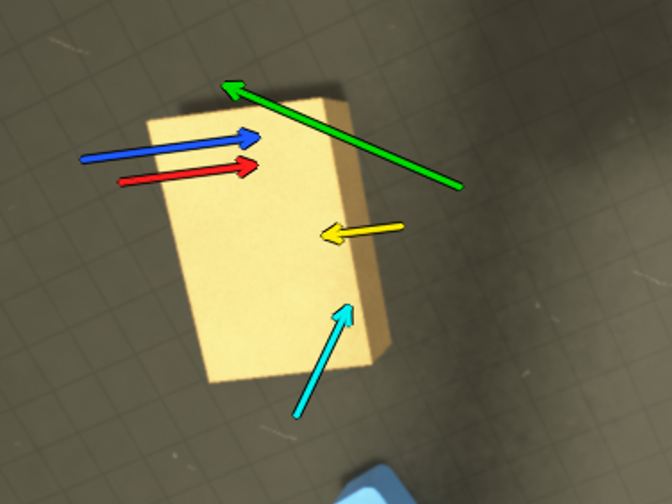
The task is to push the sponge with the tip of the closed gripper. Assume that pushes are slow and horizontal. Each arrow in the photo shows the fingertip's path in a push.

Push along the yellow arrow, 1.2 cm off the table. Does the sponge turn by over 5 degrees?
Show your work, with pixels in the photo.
The push goes from [401, 226] to [325, 235].
In the photo, it goes mostly left.
The center of mass is at [279, 241].
The push's line passes through the center of mass.
Pushing left, through the center of mass, slides it with almost no turn.
Answer: No
